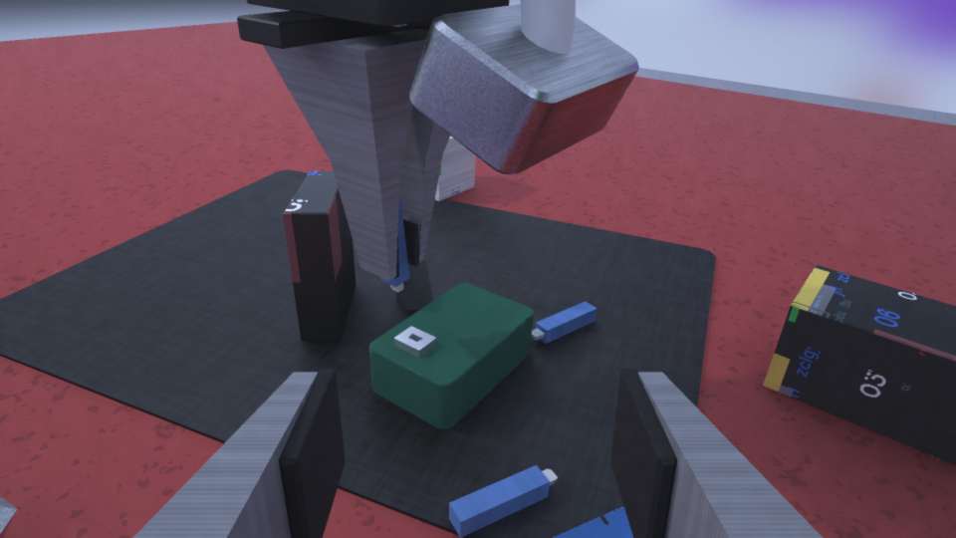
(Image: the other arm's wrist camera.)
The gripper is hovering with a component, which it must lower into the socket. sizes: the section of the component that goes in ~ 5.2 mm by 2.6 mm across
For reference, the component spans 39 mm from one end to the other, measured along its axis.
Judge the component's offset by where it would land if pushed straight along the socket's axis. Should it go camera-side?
Yes.
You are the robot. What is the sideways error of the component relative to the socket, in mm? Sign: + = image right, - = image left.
-6.5 mm
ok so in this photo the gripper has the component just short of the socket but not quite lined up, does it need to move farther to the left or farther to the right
farther to the right
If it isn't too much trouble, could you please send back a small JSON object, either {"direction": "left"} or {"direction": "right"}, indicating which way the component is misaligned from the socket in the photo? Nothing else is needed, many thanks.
{"direction": "left"}
